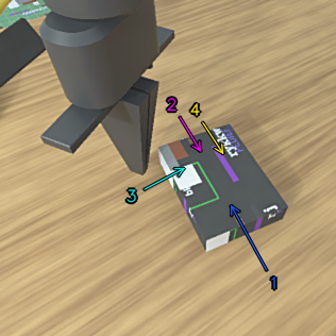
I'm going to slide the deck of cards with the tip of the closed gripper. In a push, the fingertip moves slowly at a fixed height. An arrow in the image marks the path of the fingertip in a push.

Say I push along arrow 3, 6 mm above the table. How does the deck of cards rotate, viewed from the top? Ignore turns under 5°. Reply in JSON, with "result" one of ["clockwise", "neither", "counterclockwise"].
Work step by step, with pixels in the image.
The push goes from (144, 189) to (183, 168).
In the image, it goes mostly right.
The center of mass is at (218, 182).
The push's line passes above the center of mass.
Pushing right, above the center of mass, turns it clockwise.
Answer: {"result": "clockwise"}
